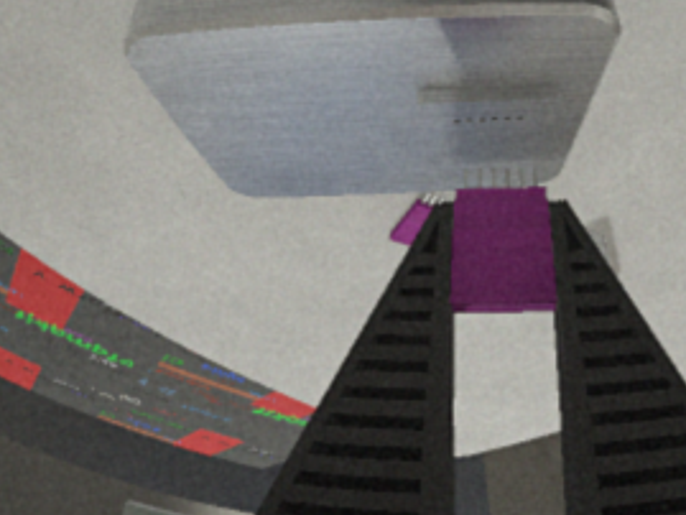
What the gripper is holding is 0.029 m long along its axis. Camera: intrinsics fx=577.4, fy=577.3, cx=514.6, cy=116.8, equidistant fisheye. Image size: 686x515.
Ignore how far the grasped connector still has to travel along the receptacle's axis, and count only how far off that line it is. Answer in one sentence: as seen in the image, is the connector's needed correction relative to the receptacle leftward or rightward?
Its needed correction is leftward.
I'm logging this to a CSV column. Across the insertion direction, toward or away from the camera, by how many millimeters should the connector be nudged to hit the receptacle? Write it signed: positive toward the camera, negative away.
-2.1
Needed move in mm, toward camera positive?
-2.1 mm
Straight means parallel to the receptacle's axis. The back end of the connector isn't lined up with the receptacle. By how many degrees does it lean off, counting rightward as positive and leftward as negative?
-4°
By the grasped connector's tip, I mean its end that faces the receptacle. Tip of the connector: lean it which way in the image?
Left
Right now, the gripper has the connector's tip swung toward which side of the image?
Right
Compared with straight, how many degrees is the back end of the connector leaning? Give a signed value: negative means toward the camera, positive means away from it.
-18°
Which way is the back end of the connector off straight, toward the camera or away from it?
Toward the camera, by 18°.
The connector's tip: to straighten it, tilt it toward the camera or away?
Toward, by 18°.
